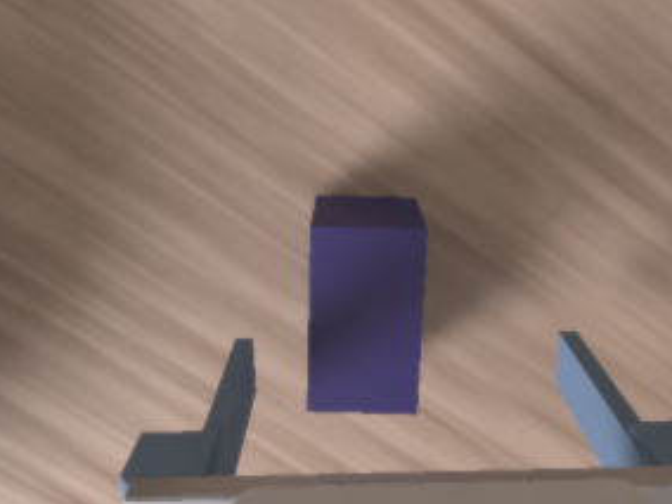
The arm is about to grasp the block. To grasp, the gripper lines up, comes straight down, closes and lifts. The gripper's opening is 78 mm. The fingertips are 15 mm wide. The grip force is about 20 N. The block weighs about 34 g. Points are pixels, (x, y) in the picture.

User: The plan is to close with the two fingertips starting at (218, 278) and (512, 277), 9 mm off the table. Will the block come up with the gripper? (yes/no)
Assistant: yes
